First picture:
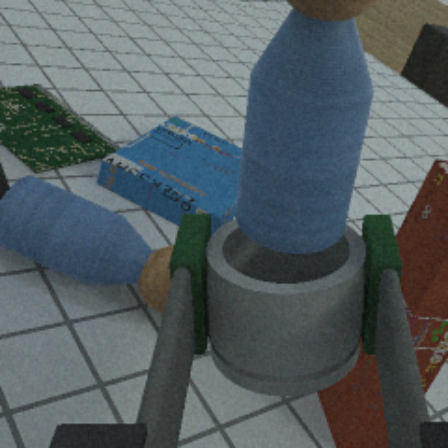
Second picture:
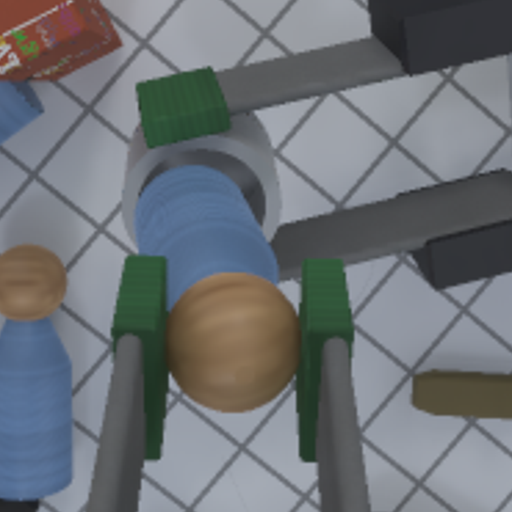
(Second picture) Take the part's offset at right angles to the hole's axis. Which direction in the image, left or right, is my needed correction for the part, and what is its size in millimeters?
Right, 2.5 mm
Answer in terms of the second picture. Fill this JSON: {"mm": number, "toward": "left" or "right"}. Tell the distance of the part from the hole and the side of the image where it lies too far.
{"mm": 2.5, "toward": "left"}
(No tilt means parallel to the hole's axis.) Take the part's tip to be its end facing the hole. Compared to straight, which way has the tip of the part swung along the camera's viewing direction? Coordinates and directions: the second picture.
Away from the camera
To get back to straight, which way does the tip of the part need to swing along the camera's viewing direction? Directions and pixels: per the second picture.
Toward the camera
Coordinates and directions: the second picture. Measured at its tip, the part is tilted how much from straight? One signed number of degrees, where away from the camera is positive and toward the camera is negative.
+8°
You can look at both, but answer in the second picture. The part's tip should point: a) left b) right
b
